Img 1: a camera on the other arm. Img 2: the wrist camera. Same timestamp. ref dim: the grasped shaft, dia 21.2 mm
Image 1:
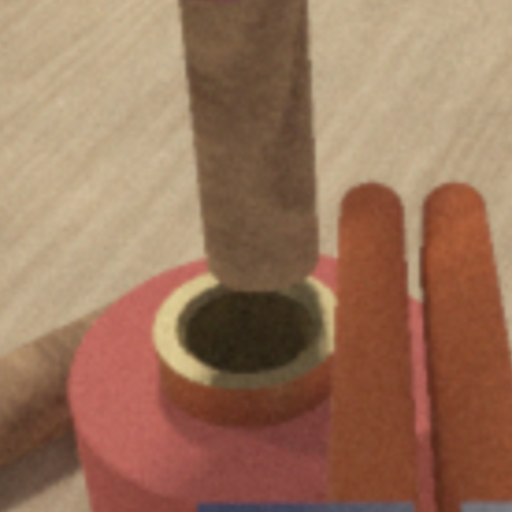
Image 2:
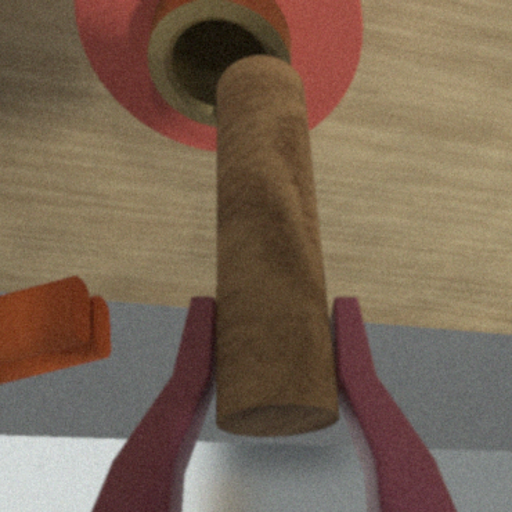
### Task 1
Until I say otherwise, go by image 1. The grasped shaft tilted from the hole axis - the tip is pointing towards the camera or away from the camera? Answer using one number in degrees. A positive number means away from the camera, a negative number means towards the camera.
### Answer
-3

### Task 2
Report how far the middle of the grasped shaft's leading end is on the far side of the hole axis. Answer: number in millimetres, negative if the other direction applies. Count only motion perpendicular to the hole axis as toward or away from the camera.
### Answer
+9.3

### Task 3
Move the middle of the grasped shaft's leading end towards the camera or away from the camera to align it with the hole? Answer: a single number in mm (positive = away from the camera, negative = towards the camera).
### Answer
-9.3

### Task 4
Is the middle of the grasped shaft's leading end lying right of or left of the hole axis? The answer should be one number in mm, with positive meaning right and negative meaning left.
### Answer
+3.4
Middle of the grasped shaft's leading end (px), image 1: (263, 258)
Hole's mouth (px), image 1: (249, 323)
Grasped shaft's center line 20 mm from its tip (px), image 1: (255, 164)
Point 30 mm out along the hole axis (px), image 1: (238, 188)
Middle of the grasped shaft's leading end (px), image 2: (260, 96)
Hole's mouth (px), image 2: (220, 72)
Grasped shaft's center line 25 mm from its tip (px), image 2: (265, 176)
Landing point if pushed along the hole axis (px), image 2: (261, 74)
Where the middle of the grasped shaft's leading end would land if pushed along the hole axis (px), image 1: (265, 290)

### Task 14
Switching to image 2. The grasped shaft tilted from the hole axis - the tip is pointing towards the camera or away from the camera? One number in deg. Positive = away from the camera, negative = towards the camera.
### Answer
+1

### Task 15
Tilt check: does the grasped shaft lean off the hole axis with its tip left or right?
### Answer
Left

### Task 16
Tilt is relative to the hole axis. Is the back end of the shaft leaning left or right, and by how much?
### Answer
Right, 3°
